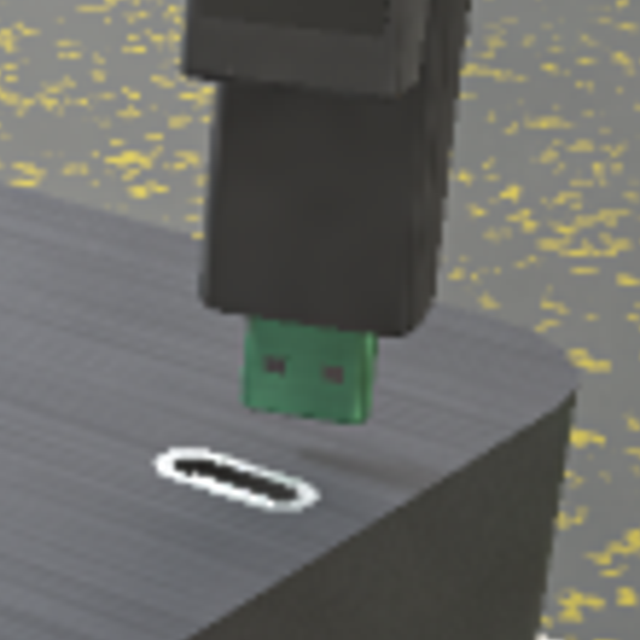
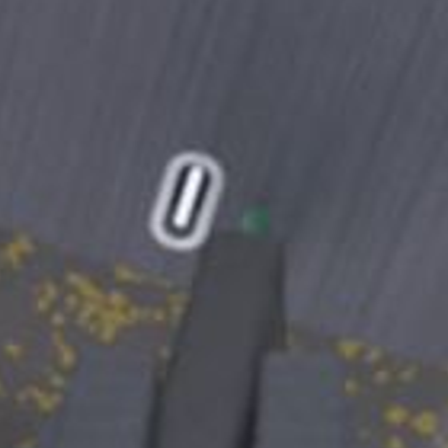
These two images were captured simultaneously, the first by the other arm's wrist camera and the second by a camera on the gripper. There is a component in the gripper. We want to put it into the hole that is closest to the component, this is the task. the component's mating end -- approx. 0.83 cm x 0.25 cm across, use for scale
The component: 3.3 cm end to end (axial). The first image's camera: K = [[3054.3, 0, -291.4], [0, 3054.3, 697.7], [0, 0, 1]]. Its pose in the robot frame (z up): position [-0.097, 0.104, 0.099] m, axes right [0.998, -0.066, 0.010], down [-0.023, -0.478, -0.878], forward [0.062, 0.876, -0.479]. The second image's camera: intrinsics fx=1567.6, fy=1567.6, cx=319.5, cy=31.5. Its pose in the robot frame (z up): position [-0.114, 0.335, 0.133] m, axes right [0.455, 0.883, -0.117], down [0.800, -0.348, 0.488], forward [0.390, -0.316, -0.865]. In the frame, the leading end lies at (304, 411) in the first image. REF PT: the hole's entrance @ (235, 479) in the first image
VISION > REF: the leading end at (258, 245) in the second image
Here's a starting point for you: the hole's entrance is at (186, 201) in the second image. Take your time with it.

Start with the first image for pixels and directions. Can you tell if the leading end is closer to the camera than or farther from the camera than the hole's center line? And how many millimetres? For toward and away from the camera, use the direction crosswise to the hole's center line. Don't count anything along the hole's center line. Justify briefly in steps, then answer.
The first image: leading end at (304, 411), hole at (235, 479)
The second image: leading end at (258, 245), hole at (186, 201)
Let g be the gap along the axis, d the offset away from the first image's camera, and s the offset to the right in the first image
s ≈ 3.8 mm
In the first image it looks 4.6 mm out along the axis: 0.91 g + 0.41 d = 4.6
In the second image it looks 7.2 mm across the axis (right is positive): 0.87 d + 0.49 s = 7.2
Solving: g = 2.3 mm, d = 6.1 mm
Answer: Farther, 6.1 mm

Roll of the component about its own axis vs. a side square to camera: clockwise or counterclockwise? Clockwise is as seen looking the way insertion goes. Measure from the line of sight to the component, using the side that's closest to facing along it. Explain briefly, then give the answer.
Across its leading end, its midline runs from (241, 401) to (368, 422)
Square to the camera, that would run from (239, 406) to (370, 417)
So it's rolled about 12° clockwise
Answer: Clockwise

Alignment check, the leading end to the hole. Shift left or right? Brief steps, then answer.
Leading end at (304, 411), hole at (235, 479)
Gap along the axis ≈ 2.4 mm
Pushed straight in, it lands at (300, 446)
Its miss has a component of 61.4 px right
Scale that way ≈ 16.14 px/mm
Offset = 61.4 / 16.14 = 3.8 mm
Answer: Left

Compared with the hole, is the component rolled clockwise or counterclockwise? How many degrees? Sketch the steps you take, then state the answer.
Across its leading end, its midline runs from (241, 401) to (368, 422)
Matched to the hole, that would run from (248, 395) to (361, 428)
So it's rolled about 17° counterclockwise
Answer: Counterclockwise, 17°
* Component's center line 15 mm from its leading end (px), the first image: (326, 183)
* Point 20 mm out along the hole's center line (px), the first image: (266, 170)
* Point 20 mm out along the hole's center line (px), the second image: (138, 349)
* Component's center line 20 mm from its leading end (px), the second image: (220, 398)
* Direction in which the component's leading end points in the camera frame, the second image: [0.11, -0.48, 0.87]
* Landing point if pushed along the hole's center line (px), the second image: (262, 229)

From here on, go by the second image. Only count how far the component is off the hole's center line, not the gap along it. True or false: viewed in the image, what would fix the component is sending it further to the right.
False

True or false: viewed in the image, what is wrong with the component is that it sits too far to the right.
True
